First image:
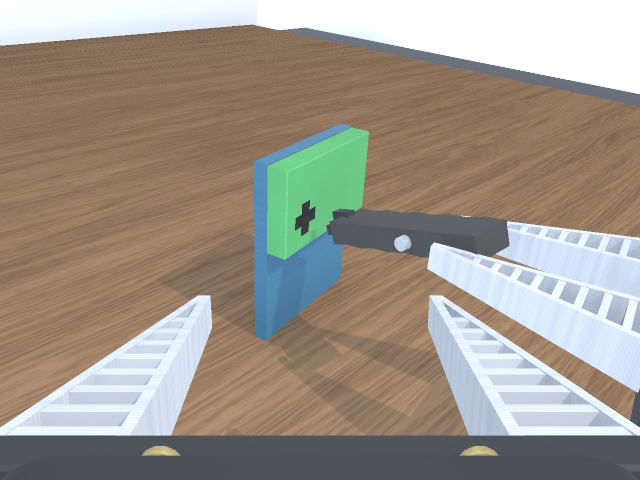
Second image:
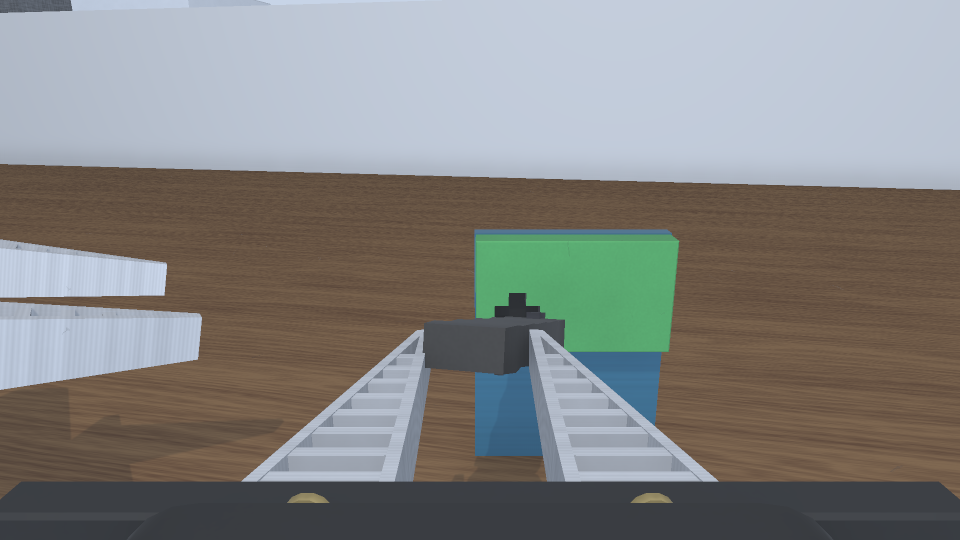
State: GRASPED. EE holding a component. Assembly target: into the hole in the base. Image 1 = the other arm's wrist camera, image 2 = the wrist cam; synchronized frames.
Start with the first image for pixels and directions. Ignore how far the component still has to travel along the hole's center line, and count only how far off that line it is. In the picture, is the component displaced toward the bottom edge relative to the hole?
No

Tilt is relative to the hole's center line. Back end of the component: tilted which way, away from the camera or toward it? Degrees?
Toward the camera, 24.6°

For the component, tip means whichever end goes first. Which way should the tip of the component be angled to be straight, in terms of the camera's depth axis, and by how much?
Toward the camera, 24.6°

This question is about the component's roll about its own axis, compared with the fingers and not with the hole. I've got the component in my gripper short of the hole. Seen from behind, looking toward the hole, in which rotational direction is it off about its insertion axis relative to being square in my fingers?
Clockwise

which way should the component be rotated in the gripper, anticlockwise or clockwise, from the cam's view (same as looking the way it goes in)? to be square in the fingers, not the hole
anticlockwise

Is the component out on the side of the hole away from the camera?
Yes

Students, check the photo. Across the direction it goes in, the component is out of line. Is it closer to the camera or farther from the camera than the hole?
Farther

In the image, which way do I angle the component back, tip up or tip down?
Tip up
